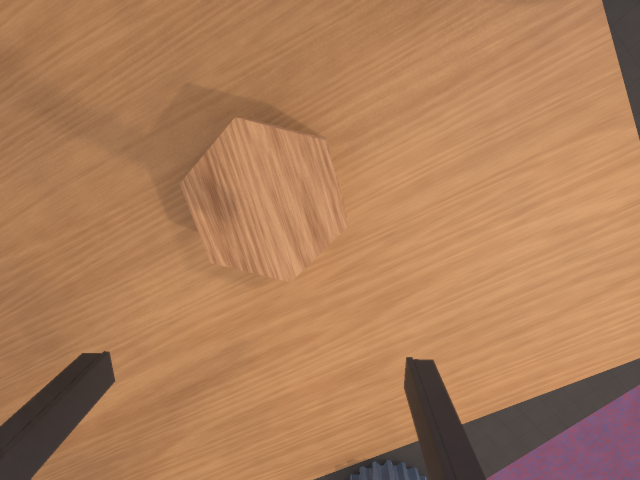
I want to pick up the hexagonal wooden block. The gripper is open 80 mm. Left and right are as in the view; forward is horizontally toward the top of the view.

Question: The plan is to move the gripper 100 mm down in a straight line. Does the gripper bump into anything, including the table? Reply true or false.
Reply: true
